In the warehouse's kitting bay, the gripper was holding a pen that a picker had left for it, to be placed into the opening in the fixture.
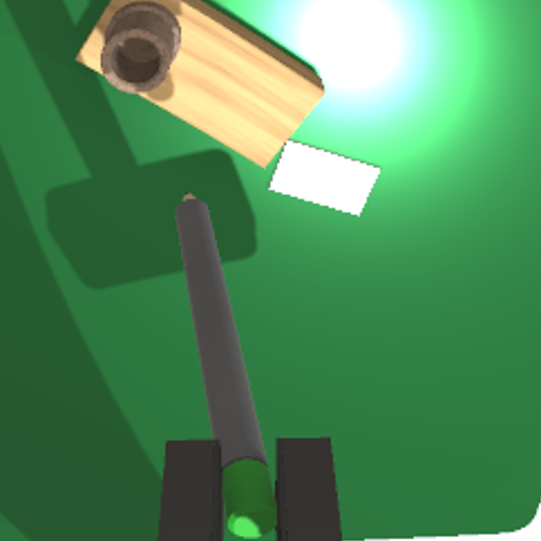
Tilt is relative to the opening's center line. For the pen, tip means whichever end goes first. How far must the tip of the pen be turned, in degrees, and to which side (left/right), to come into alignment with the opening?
8 degrees, right

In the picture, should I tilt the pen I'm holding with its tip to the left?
No

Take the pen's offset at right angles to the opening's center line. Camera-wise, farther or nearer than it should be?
Farther

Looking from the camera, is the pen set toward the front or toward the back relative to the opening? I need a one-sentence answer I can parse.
It is set toward the back.

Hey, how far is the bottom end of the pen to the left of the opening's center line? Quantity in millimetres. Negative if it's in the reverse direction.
-26.0

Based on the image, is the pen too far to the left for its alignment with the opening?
No

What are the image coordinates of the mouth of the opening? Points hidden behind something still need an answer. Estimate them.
(134, 62)

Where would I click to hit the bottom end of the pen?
(187, 193)

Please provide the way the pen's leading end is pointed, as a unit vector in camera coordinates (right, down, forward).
[-0.13, -0.73, 0.67]

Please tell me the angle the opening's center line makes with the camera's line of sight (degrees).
20°

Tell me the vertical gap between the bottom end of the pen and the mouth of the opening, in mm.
20.0 mm

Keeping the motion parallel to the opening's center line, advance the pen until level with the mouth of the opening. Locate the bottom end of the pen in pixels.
(190, 167)

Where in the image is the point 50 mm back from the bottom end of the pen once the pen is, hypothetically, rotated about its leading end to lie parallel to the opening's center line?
(180, 273)
